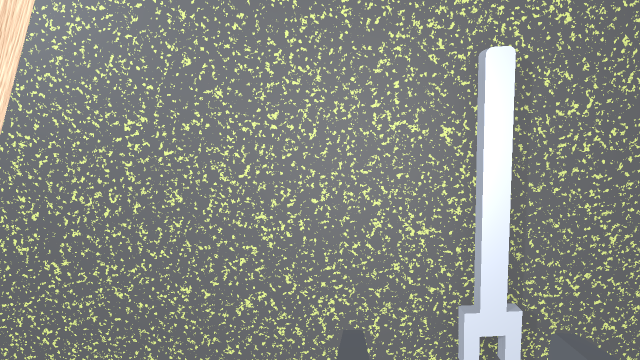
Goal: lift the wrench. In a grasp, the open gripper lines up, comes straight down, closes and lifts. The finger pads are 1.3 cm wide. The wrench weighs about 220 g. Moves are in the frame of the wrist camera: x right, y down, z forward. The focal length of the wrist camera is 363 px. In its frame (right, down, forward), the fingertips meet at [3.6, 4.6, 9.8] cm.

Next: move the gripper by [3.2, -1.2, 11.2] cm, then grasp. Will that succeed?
No.
